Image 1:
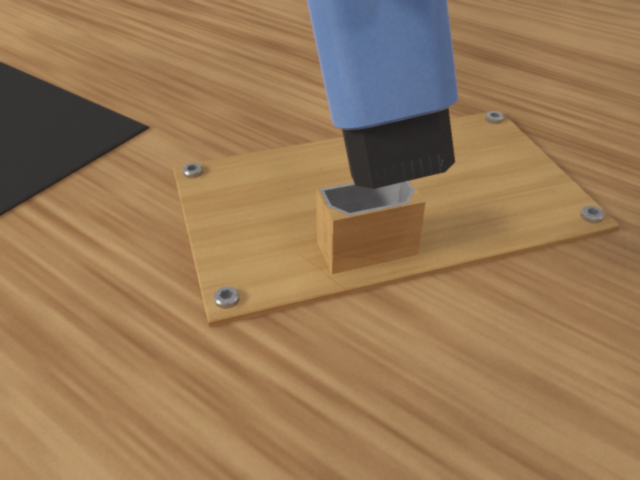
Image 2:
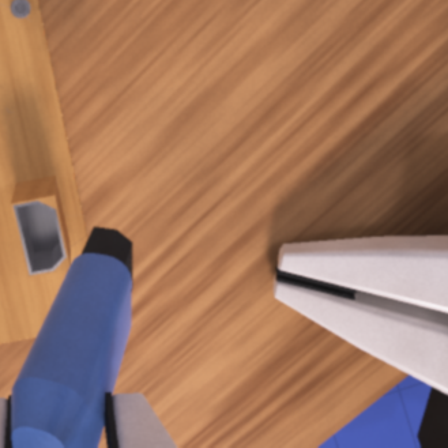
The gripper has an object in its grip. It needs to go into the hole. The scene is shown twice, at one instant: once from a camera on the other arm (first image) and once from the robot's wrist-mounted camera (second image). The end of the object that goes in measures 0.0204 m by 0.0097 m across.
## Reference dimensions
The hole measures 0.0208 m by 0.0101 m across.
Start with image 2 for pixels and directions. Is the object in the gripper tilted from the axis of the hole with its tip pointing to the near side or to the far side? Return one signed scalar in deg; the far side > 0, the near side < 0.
-9.7
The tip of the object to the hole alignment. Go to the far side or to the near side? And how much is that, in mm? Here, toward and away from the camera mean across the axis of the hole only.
1.6 mm to the far side
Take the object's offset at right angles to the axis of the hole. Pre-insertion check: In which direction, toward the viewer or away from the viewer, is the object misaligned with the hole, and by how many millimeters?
Toward the viewer, 1.6 mm
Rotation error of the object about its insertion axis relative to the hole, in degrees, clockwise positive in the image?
+10.3
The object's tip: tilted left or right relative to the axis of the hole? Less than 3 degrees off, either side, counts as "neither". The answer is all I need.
Right
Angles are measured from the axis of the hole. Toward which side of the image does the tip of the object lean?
Right
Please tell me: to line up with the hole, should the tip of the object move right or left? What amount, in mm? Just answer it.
19.2 mm left
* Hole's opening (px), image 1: (370, 194)
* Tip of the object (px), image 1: (404, 173)
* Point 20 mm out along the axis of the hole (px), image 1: (375, 124)
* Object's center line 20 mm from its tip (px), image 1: (388, 73)
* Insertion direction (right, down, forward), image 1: [0.00, 0.75, 0.66]
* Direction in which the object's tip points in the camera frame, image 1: [0.20, 0.89, 0.41]
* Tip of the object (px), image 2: (113, 262)
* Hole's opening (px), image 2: (41, 237)
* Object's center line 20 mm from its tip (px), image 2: (93, 317)
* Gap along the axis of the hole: 20.2 mm
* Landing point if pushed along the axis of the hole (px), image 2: (107, 228)
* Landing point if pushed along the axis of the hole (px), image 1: (396, 247)
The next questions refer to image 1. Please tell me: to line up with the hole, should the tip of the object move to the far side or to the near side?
Far side
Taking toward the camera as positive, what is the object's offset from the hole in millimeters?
18.0 mm
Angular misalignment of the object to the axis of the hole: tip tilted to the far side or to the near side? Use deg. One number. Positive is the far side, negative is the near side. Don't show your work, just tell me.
-15.4
